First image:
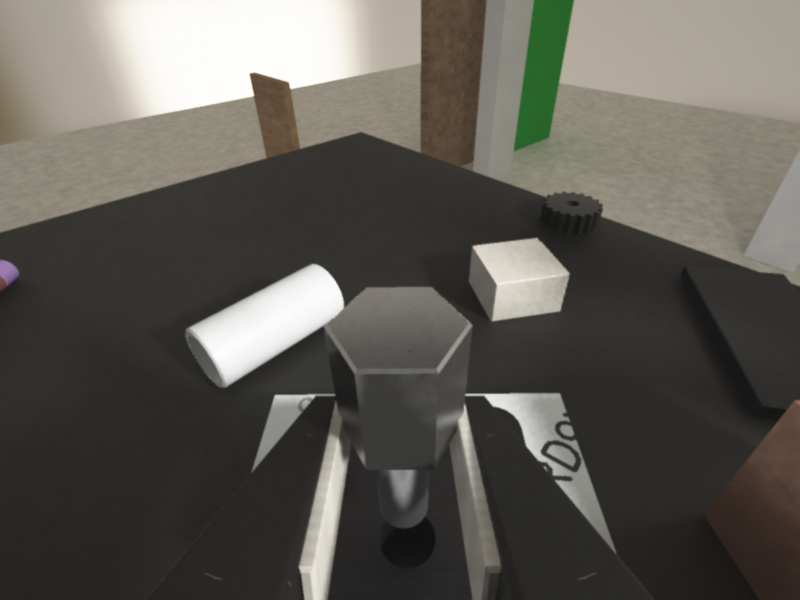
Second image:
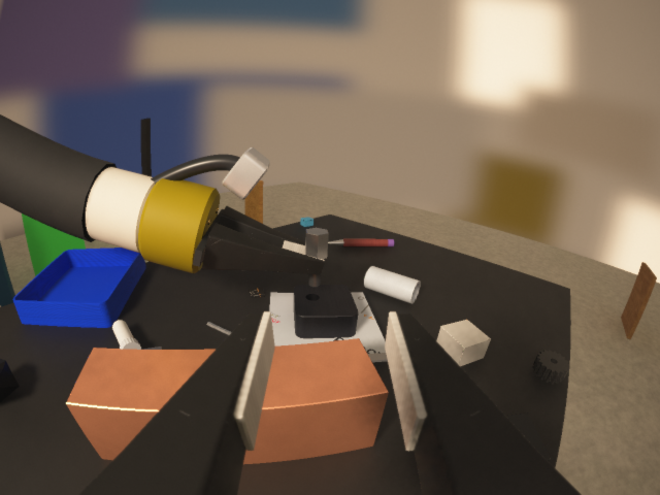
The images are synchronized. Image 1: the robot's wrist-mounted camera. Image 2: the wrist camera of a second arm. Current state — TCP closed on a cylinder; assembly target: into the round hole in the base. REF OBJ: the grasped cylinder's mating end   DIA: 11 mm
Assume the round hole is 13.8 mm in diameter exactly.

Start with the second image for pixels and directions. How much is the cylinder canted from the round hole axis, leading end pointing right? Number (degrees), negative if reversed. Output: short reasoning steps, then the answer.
Leading end at x=314, y=285
50 mm back along its center line: x=316, y=236
If it were straight, that would be at x=316, y=236
The difference has a component of 0.0 px left
At about 1.1 px/mm, that's 0.0 / 1.1 = 0.0 mm
Its top leans asin(0.0 / 50) = 0° that way
So: 0
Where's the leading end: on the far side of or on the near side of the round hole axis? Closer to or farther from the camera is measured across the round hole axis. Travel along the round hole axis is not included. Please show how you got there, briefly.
The second image: leading end at x=314, y=285, round hole at x=312, y=297
The first image: leading end at x=403, y=505, round hole at x=407, y=537
Let g be the gap along the axis, d the offset away from the second image's camera, and s the offset to the right in the second image
s ≈ 1.0 mm
In the second image it looks 11.9 mm out along the axis: 0.87 g + 0.5 d = 11.9
In the first image it looks -0.7 mm across the axis (right is positive): -0.99 d + 0.14 s = -0.7
Solving: g = 13.2 mm, d = 0.8 mm
So: far side
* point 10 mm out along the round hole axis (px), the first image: x=406, y=517
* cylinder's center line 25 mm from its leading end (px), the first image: x=401, y=440
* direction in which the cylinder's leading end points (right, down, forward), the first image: [0.02, 0.79, 0.61]
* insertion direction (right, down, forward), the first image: [0.02, 0.79, 0.61]
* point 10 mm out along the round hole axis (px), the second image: x=313, y=288
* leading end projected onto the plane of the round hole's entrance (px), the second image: x=313, y=296
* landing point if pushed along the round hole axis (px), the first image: x=404, y=533
